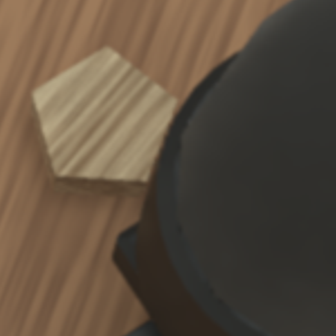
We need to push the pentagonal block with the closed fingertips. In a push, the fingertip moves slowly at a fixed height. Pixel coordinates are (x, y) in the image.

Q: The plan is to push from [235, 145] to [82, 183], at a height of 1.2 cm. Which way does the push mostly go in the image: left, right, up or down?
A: left

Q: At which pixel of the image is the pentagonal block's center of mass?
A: [101, 127]

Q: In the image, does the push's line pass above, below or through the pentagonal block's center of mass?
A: Below it

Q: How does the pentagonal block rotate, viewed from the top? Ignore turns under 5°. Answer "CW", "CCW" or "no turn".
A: CW
